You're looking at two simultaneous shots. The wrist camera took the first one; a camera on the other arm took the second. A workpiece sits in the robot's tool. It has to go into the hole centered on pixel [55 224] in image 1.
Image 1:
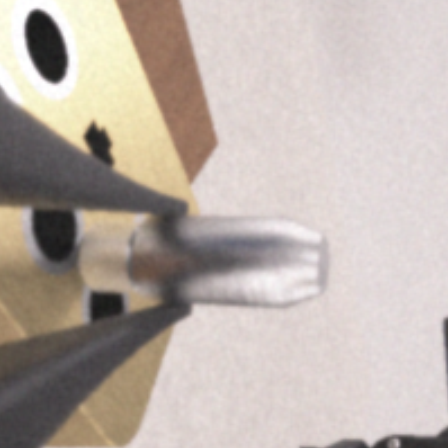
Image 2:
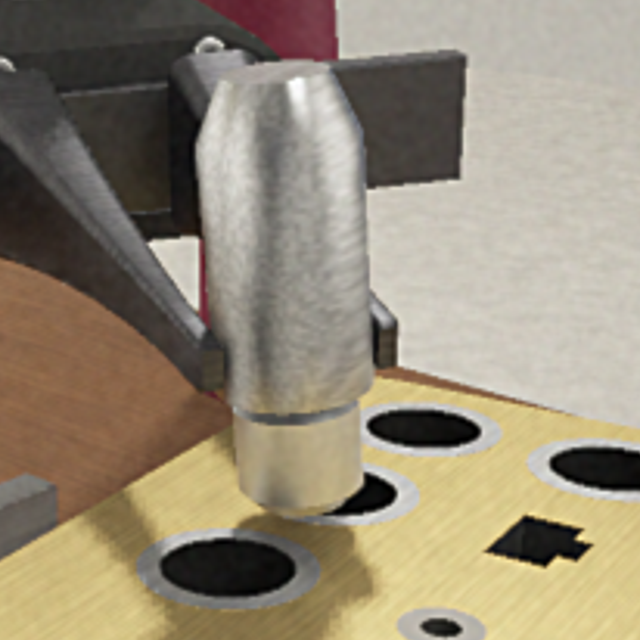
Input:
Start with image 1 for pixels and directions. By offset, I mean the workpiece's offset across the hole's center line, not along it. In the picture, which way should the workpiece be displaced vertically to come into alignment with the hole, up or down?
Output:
Up
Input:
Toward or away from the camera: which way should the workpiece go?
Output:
Toward the camera
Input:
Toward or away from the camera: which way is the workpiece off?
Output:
Away from the camera
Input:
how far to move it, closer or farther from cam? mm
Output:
closer, 6.8 mm
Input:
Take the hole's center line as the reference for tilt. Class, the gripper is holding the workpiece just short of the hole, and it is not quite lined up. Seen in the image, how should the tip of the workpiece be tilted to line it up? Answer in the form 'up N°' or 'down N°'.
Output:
down 5.3°
